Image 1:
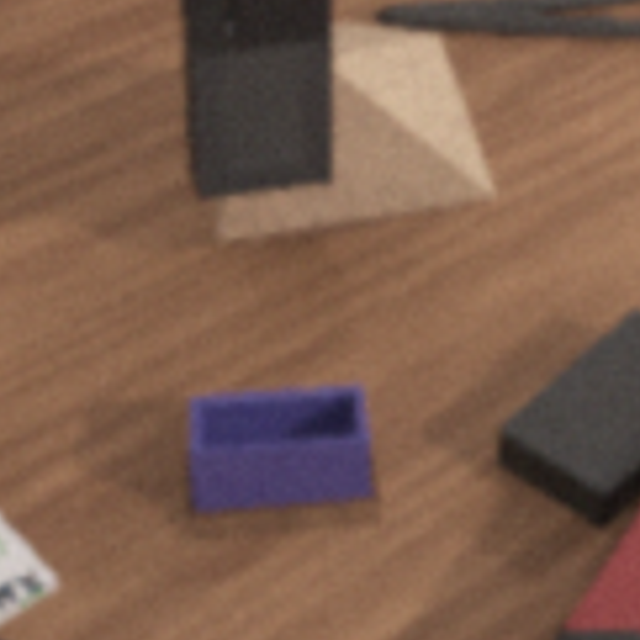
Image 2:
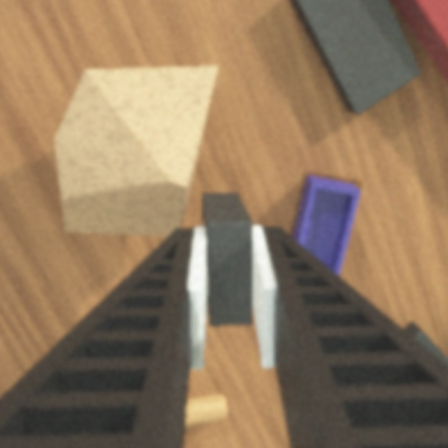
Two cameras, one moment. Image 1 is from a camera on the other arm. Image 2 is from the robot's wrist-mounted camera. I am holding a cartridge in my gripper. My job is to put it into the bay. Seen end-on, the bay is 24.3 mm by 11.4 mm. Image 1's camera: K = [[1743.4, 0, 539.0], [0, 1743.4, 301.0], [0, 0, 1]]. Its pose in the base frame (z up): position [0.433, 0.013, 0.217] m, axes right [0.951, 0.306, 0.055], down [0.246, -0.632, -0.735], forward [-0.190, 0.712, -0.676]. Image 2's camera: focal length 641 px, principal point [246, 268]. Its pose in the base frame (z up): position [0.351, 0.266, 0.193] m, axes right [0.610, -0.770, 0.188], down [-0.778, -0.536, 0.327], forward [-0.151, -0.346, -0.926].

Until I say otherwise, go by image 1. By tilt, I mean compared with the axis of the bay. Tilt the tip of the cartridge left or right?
Right
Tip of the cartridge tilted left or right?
Left
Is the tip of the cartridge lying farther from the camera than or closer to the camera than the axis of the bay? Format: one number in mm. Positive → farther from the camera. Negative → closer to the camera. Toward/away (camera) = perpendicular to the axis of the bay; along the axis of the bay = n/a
+33
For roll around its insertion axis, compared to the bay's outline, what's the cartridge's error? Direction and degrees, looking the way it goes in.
Counterclockwise 11°
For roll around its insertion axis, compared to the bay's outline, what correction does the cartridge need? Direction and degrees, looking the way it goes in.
Clockwise 11°
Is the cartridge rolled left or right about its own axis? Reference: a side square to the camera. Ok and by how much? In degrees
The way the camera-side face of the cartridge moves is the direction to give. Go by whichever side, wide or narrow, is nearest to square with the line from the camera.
Right, 13°
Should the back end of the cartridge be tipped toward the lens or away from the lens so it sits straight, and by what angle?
Away from the lens, 3°
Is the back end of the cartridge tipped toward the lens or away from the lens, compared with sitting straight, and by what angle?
Toward the lens, 3°
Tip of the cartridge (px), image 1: [260, 179]
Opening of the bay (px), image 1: [278, 418]
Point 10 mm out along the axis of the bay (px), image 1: [275, 368]
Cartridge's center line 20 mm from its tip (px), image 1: [258, 73]
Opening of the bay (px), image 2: [325, 231]
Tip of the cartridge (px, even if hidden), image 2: [220, 233]
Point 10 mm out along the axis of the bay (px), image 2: [331, 239]
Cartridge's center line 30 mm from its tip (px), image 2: [227, 264]
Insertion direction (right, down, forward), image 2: [-0.04, -0.30, 0.95]
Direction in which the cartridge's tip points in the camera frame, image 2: [-0.10, -0.27, 0.96]
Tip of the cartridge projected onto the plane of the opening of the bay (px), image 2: [219, 212]
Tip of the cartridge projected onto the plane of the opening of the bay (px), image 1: [268, 303]
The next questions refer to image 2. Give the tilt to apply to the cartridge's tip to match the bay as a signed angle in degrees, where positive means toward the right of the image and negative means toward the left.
+3°
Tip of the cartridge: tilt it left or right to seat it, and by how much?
Right by 3°
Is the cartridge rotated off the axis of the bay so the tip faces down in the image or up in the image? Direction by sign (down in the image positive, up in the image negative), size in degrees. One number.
+2
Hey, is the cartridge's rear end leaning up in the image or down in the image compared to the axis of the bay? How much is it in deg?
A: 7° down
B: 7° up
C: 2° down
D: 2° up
D
